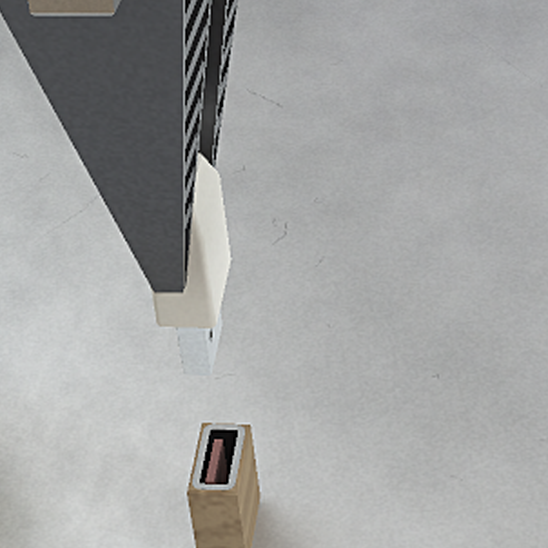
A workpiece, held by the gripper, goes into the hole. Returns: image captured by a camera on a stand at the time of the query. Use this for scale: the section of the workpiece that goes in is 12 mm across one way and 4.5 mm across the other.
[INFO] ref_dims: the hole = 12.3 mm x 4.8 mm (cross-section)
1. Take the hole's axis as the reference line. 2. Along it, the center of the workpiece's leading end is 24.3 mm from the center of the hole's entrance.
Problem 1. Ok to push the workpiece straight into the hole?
Yes. It's lined up and straight, so guide it straight in.
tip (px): (203, 349)
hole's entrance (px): (219, 456)
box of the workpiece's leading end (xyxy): [183, 323, 222, 376]
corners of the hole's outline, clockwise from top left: (210, 429), (238, 430), (227, 485), (198, 483)
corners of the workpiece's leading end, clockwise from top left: (195, 323), (222, 324), (211, 376), (183, 375)
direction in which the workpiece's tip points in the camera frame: [0.12, 0.82, 0.57]
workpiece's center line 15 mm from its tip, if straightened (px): (192, 278)
